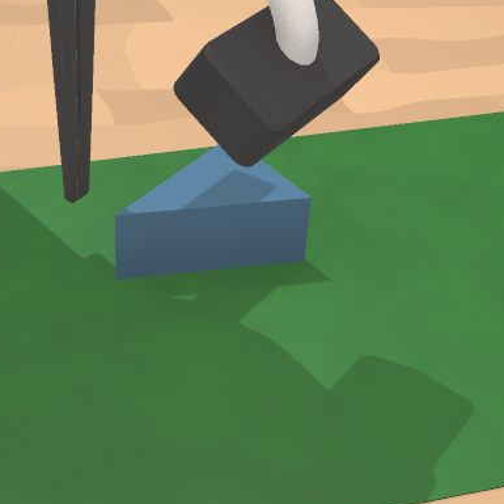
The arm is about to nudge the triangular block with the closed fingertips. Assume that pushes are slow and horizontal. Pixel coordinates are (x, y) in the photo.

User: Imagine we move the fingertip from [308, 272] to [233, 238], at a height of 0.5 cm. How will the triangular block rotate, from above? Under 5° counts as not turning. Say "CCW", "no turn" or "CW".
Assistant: CCW
